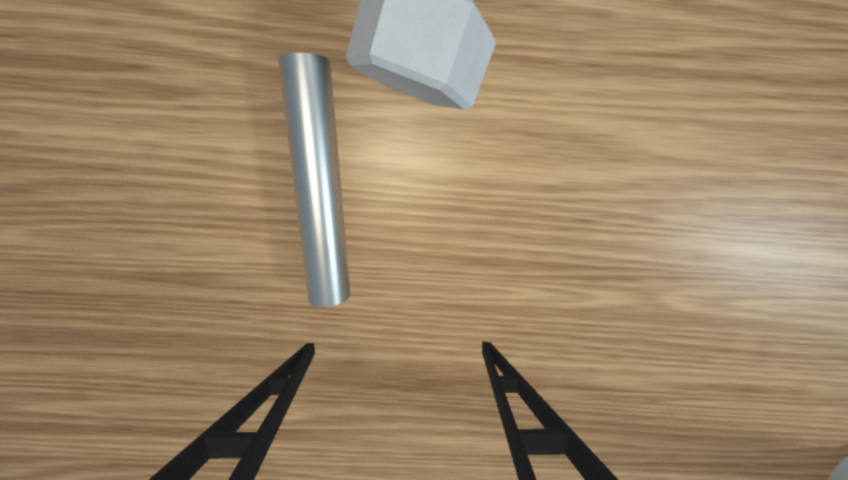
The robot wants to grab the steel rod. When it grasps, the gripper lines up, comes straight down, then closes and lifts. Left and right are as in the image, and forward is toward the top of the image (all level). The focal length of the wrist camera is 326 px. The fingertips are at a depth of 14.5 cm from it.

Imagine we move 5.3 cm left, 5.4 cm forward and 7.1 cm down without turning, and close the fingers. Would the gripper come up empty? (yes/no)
yes

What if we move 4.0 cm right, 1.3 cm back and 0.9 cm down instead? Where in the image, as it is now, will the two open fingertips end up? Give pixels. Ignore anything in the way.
(405, 360) and (559, 358)

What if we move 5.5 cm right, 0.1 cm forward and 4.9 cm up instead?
(448, 442) and (694, 439)
